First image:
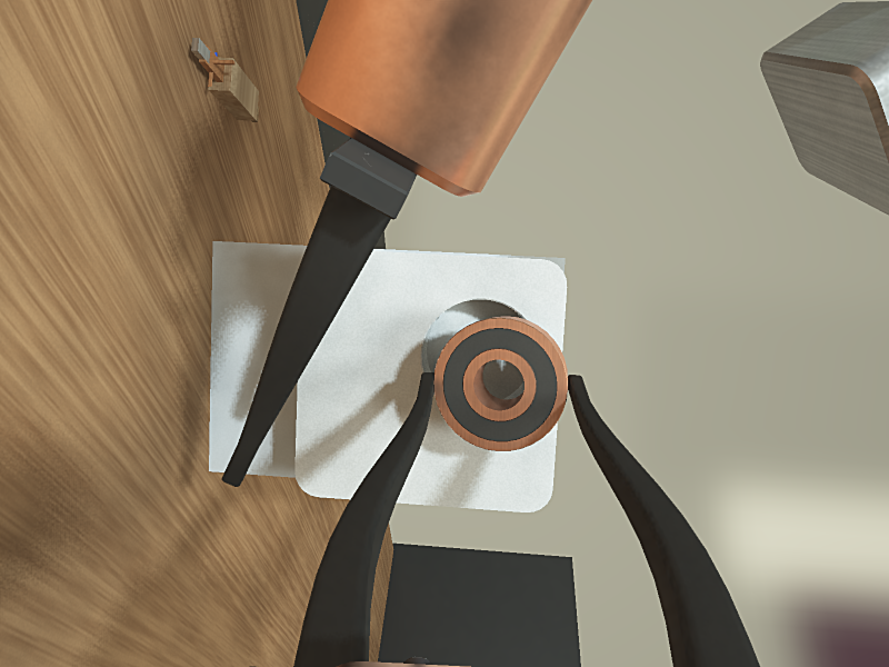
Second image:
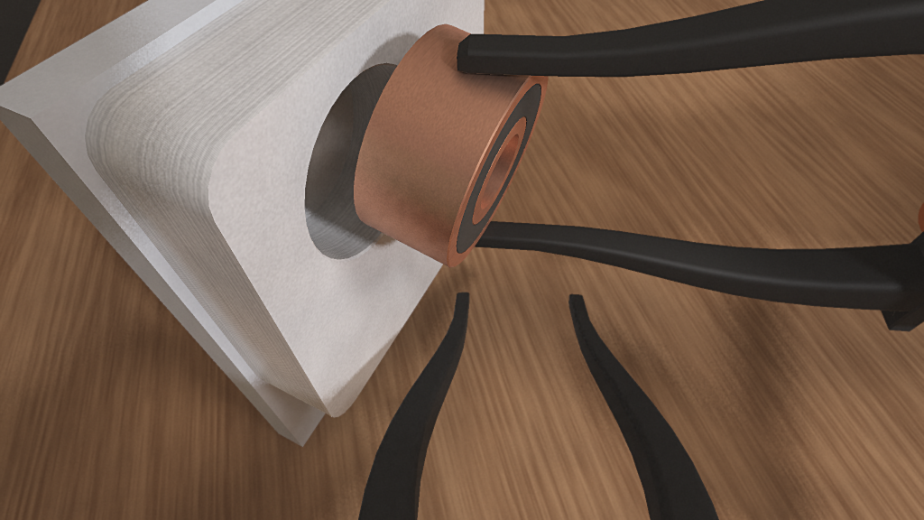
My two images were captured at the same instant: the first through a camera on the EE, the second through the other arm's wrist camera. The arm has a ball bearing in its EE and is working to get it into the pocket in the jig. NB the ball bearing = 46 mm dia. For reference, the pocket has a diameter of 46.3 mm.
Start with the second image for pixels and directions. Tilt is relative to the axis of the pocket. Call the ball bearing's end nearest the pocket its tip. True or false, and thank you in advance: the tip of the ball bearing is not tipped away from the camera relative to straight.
True
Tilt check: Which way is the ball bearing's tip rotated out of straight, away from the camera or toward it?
The tip is rotated 6° toward the camera.
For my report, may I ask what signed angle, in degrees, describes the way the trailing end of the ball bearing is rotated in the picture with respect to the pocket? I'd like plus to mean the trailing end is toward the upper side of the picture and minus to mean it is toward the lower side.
-7°
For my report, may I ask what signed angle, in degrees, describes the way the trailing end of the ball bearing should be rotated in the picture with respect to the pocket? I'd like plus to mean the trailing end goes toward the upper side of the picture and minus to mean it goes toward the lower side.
+7°
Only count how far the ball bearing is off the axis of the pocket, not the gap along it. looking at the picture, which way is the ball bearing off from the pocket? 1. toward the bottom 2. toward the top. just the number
2
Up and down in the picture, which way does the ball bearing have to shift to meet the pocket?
Down
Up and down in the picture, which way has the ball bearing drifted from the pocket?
Up
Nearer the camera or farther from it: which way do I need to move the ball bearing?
Farther from it.
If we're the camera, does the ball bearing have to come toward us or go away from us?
away from us
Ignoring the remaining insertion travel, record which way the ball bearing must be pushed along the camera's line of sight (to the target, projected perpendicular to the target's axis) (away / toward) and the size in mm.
Away, 3.6 mm
